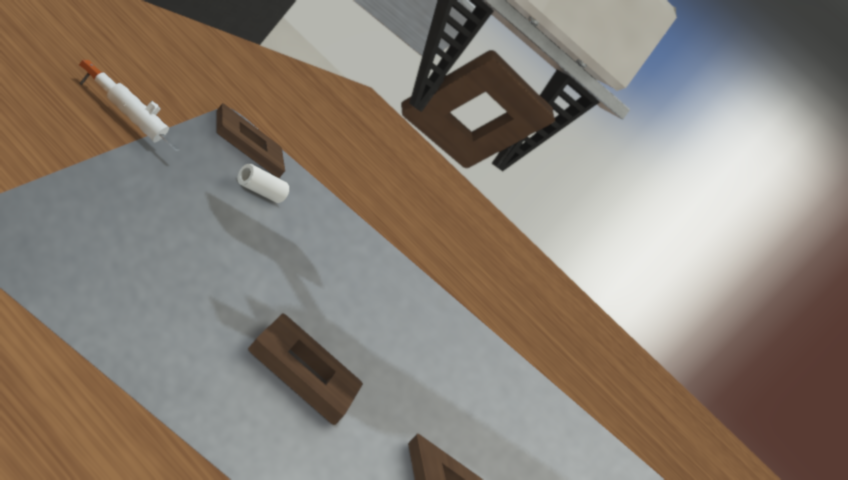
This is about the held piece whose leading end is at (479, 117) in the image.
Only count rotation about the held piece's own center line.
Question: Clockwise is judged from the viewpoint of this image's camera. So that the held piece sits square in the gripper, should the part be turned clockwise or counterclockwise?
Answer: counterclockwise
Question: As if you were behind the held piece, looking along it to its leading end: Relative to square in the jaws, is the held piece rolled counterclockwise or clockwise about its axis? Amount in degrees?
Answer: counterclockwise, 5 degrees
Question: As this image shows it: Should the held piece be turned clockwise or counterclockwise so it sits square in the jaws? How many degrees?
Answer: counterclockwise, 5 degrees
